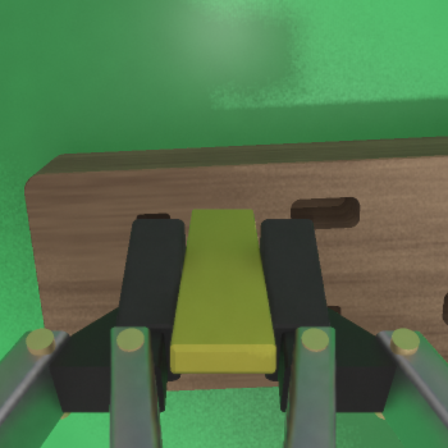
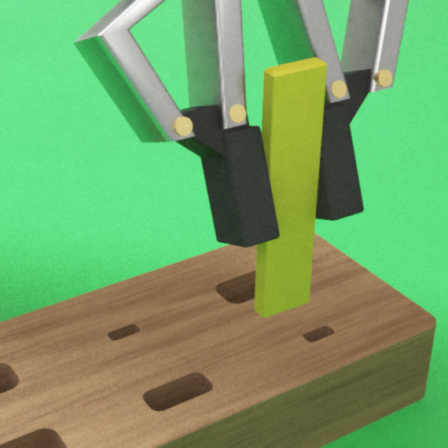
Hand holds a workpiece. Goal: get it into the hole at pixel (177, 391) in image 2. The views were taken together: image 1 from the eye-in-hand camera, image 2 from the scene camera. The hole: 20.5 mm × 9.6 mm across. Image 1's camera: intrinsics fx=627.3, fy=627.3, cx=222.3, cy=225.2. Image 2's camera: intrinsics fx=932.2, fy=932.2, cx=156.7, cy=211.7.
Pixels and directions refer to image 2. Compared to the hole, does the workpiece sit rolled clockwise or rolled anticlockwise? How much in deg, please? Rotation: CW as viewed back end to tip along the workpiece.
clockwise, 2.7°
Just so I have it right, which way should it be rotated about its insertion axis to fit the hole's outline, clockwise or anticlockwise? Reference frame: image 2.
Anticlockwise
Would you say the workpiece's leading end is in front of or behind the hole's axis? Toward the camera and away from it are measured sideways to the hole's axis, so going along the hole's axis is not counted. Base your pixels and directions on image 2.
behind
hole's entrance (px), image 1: (325, 213)
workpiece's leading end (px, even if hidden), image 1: (222, 217)
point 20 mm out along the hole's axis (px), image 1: (337, 235)
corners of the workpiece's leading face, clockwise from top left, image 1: (194, 211), (250, 211), (250, 223), (195, 223)
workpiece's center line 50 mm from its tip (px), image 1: (222, 297)
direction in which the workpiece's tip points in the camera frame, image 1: [0.00, -0.31, 0.95]
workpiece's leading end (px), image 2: (281, 307)
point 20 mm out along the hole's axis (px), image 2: (177, 335)
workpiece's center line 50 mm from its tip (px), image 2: (290, 148)
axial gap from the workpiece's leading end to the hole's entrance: 22.4 mm
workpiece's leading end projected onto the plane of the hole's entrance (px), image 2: (278, 369)
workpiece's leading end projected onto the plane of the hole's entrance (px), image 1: (222, 194)
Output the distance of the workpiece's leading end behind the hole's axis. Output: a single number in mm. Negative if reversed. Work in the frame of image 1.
-14.4
